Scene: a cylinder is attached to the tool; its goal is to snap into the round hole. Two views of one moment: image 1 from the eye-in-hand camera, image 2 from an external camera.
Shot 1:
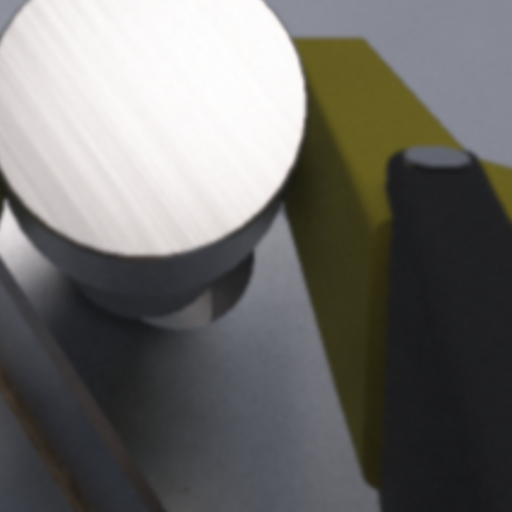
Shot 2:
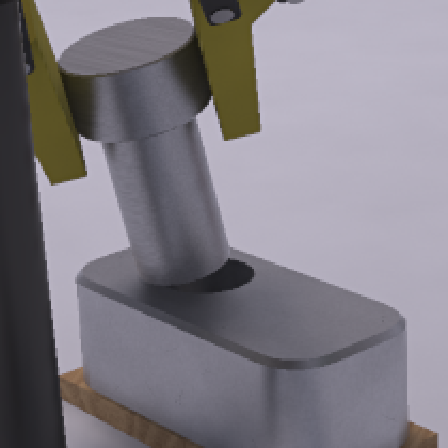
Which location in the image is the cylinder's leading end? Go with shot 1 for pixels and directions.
(144, 234)
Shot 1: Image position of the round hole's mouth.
(175, 246)
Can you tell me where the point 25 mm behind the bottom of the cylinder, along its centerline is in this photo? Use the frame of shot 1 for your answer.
(144, 182)
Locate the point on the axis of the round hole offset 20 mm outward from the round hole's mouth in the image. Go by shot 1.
(209, 194)
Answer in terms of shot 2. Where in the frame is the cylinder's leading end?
(183, 260)
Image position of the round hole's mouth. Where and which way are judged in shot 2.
(206, 274)
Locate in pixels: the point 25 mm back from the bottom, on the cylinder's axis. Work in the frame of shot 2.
(157, 165)
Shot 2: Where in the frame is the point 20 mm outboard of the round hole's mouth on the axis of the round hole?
(202, 193)
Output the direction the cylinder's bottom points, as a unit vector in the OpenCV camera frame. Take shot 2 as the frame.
[0.26, 0.89, 0.38]
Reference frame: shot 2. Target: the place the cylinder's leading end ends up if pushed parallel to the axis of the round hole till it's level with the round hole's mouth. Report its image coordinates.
(184, 276)
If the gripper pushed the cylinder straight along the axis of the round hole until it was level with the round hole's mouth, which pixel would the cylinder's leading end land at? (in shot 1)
(138, 243)
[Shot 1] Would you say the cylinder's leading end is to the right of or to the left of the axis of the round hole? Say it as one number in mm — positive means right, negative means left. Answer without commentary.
-5.1
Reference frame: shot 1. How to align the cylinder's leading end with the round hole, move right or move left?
right
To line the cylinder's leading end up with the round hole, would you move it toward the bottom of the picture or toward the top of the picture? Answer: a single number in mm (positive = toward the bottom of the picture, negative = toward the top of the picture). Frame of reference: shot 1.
0.1
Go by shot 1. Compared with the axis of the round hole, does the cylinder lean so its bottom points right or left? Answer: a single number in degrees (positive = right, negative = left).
11
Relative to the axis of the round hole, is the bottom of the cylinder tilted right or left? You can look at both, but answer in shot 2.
right
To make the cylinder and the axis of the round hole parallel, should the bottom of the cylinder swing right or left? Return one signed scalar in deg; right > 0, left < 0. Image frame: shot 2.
-10
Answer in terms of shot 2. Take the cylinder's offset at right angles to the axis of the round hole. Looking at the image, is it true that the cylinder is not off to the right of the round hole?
Yes
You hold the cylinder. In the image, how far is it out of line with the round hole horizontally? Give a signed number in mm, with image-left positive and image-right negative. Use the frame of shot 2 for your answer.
+5.1 mm
